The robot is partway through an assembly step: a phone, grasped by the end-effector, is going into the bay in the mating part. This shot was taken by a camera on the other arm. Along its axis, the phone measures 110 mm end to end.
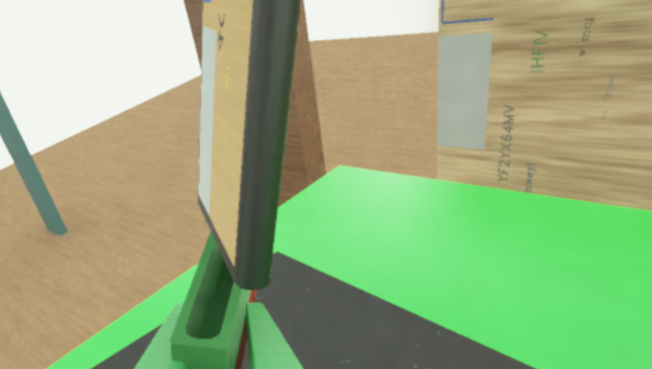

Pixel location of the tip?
(228, 239)
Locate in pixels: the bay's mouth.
(221, 269)
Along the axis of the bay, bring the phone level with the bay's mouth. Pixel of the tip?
(228, 267)
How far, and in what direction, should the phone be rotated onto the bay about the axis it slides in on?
22 degrees clockwise
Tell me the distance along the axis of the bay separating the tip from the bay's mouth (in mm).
11 mm
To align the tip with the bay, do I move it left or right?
left
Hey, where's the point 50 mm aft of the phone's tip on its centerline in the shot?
(238, 64)
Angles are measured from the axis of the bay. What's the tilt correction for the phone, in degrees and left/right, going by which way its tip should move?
4° right
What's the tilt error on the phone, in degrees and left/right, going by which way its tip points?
4° left
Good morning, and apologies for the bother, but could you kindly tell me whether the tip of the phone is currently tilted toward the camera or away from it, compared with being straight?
Toward
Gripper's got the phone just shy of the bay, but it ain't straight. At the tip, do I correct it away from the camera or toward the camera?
Away
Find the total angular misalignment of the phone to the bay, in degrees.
9 degrees
